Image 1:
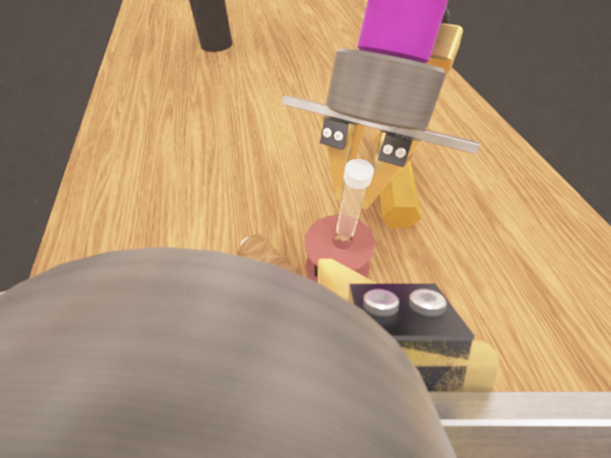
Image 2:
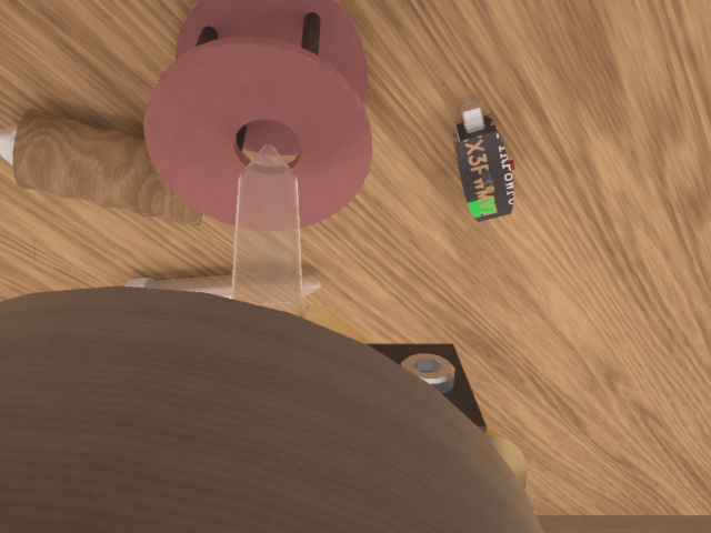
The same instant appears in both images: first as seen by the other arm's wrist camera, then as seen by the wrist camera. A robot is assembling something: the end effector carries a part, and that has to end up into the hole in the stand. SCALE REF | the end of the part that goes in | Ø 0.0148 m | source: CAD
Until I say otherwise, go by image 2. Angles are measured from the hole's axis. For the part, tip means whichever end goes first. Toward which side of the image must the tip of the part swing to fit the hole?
Right

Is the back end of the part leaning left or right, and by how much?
Right, 5°

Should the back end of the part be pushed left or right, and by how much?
Left, 5°

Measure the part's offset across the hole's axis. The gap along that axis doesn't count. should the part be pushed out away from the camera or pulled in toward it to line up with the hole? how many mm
pushed out away from the camera, 0.7 mm

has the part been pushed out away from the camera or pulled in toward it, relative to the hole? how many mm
pulled in toward the camera, 0.7 mm

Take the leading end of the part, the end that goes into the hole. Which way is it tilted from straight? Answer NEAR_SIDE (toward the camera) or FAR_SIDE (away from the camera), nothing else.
NEAR_SIDE
